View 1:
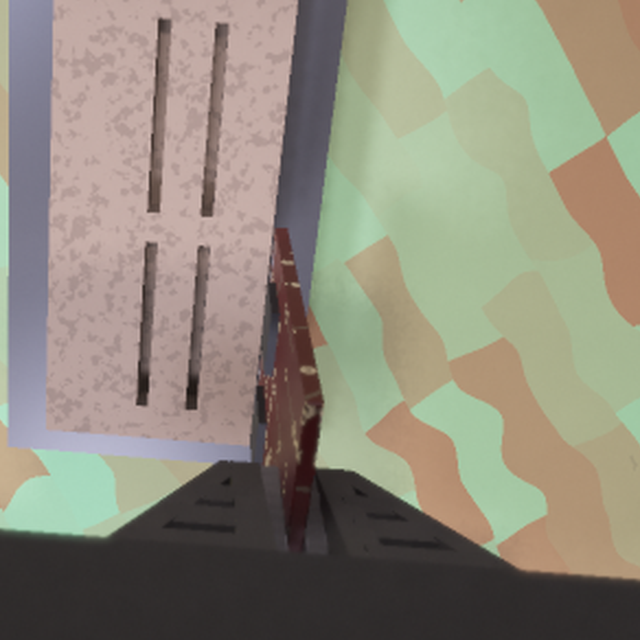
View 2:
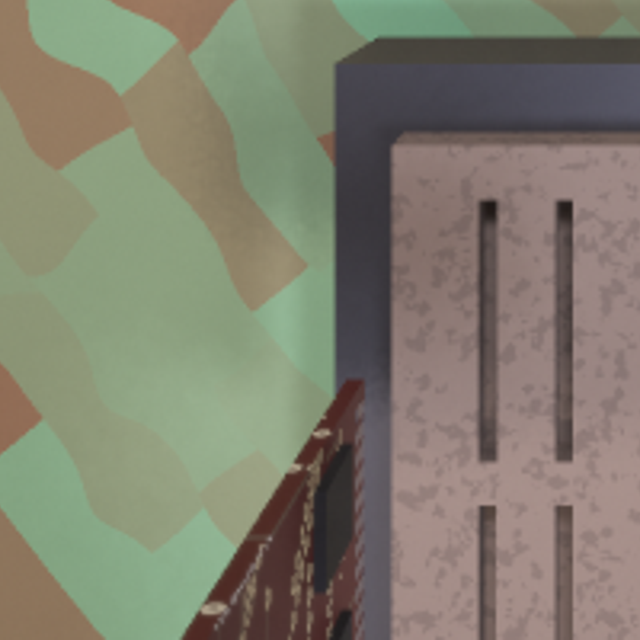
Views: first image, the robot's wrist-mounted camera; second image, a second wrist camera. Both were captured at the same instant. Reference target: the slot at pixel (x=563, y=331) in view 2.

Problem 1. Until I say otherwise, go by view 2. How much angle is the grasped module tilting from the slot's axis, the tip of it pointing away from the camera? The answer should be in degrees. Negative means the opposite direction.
1
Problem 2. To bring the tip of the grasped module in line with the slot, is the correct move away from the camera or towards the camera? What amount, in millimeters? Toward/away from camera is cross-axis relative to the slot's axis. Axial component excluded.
Towards, 15.6 mm
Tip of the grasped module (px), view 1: (269,328)
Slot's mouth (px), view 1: (146,326)
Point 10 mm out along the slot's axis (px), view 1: (142,349)
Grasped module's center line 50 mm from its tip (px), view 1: (294,537)
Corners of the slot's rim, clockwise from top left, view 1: (145,241), (158,242), (147,406), (136,405)
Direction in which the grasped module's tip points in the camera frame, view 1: [0.04, -0.42, 0.91]
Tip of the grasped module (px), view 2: (354,533)
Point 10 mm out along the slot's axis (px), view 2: (558,361)
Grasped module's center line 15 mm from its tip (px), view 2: (318,611)
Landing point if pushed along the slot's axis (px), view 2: (400,429)
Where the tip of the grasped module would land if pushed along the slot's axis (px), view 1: (262,272)
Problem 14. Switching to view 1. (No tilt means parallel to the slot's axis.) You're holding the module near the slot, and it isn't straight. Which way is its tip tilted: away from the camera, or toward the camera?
toward
